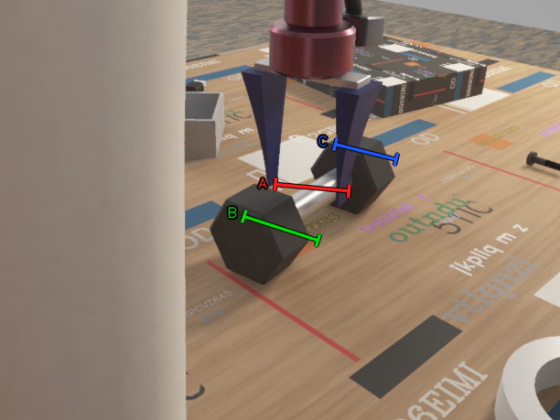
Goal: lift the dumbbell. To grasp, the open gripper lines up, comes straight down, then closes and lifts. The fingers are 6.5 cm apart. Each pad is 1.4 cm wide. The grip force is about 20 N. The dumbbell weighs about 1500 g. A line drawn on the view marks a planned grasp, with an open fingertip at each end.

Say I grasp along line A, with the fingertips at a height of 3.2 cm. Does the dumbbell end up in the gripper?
No
